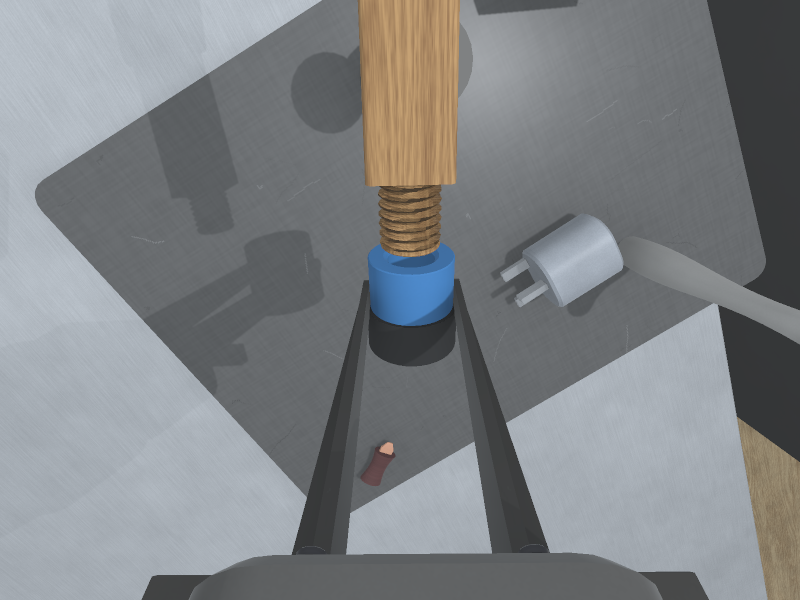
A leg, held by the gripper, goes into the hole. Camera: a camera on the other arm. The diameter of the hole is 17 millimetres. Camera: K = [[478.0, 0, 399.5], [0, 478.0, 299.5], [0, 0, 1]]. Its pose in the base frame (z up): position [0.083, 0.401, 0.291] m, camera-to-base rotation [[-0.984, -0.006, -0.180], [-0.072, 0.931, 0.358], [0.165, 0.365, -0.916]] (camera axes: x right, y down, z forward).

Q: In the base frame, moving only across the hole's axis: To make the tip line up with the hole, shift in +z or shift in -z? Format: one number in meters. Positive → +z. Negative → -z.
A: -0.0389
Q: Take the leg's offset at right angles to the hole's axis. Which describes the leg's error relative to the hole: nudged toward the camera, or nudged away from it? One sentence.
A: It's nudged toward the camera.
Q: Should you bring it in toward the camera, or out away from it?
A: Out away from it
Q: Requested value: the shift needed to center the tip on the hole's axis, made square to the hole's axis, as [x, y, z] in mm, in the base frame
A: [-6.9, -7.0, -38.9]
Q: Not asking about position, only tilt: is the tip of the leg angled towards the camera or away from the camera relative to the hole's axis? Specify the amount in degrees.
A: 0°
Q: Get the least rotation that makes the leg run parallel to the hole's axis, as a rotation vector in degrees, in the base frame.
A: [0, 0, 0]
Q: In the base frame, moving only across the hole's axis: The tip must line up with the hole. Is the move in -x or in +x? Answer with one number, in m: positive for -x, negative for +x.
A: +0.0069
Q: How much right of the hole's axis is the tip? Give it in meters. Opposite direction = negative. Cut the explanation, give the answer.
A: -0.0002
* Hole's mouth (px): (411,254)
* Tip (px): (410,244)
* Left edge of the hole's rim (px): (387,255)
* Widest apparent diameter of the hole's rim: 47 px
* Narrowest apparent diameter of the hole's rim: 21 px
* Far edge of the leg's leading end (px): (410,233)
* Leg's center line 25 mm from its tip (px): (409,146)
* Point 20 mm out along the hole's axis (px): (410,200)
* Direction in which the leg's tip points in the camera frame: [0.02, 0.86, 0.51]
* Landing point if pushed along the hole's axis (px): (411,316)
